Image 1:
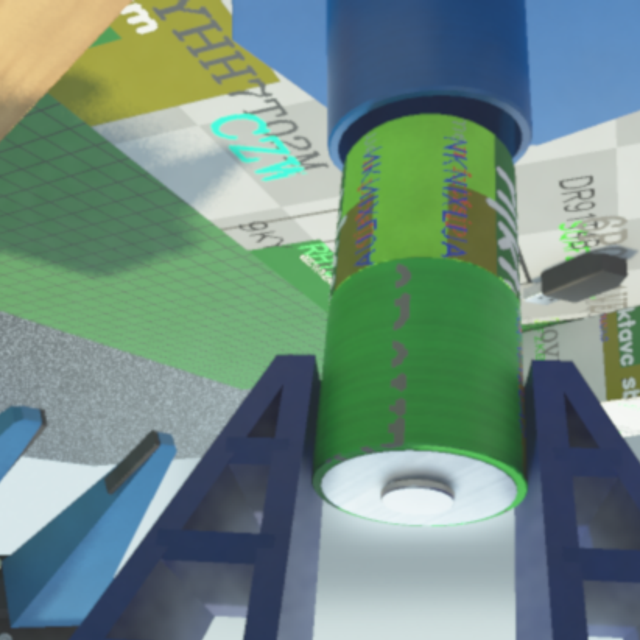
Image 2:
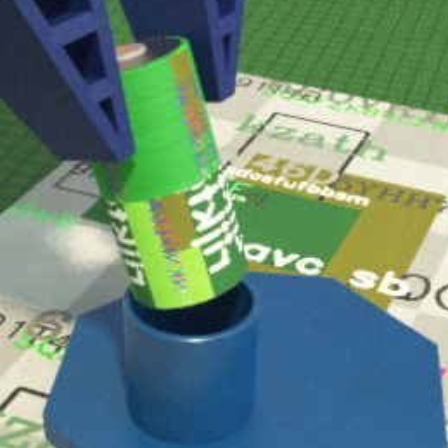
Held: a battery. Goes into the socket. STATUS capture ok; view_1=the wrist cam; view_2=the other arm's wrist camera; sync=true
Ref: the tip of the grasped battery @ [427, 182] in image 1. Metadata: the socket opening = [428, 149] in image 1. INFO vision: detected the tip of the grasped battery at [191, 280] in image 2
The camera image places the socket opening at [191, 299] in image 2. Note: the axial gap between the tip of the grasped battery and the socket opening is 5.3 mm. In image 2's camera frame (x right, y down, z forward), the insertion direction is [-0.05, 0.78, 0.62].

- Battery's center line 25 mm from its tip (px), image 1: [423, 320]
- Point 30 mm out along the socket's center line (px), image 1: [435, 341]
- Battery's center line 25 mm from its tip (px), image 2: [159, 175]
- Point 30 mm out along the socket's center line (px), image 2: [192, 179]
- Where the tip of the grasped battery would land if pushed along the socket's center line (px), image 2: [191, 300]
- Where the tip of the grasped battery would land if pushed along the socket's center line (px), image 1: [426, 150]

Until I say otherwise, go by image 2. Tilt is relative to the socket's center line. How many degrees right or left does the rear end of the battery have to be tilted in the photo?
15.7° right.

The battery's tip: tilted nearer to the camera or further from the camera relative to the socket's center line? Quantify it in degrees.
8.9 degrees nearer

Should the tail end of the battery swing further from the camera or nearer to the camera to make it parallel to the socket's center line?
Nearer

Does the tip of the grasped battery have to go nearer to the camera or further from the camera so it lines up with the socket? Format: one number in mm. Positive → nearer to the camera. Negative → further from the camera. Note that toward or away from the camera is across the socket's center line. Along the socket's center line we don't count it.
-0.5
